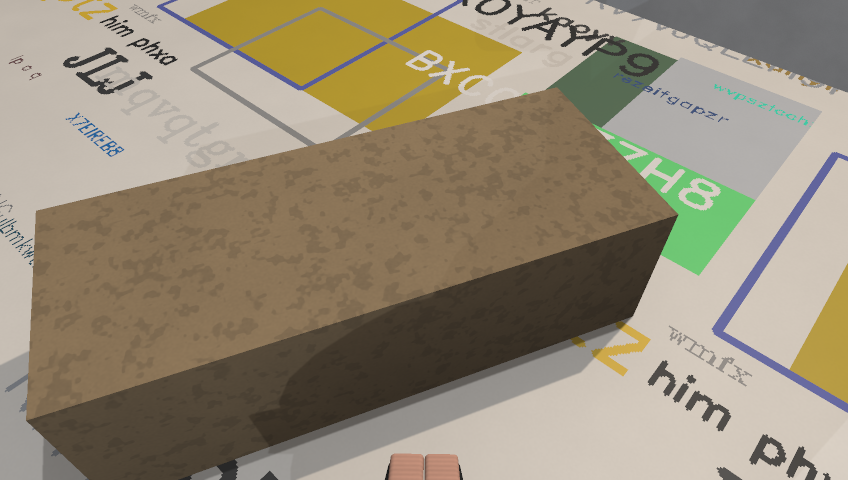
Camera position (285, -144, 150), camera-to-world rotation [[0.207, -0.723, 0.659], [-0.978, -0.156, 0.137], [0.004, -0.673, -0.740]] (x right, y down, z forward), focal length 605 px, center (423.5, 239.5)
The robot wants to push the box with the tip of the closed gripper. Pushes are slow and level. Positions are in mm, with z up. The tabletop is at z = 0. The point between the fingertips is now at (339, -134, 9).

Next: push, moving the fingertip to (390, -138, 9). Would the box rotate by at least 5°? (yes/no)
yes

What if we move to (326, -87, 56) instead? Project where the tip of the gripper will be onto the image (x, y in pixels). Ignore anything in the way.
(145, 380)

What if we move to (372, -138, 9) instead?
(463, 354)
